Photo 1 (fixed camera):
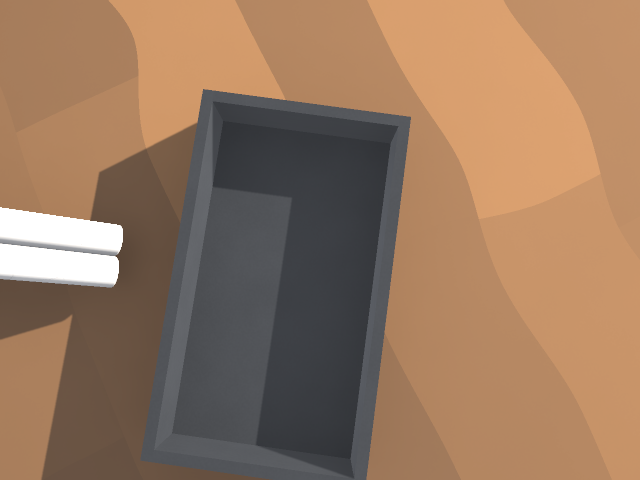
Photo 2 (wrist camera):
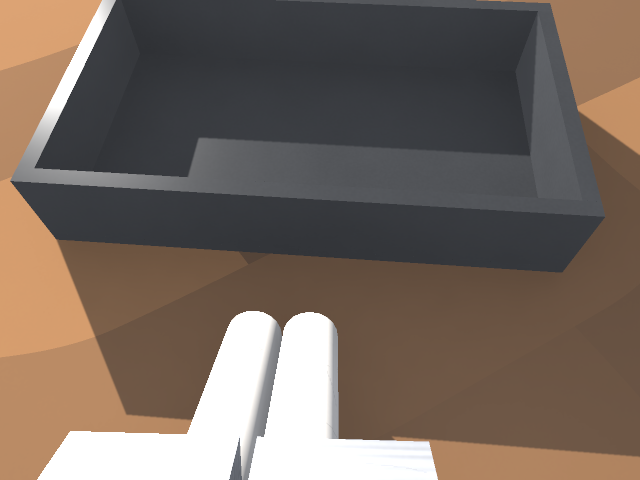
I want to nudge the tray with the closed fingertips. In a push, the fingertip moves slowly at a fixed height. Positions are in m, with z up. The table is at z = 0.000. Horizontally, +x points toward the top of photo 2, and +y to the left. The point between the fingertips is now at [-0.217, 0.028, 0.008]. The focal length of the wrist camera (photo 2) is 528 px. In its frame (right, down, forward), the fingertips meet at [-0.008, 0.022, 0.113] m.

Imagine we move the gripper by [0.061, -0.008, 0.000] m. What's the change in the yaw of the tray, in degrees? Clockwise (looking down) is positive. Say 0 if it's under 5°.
0
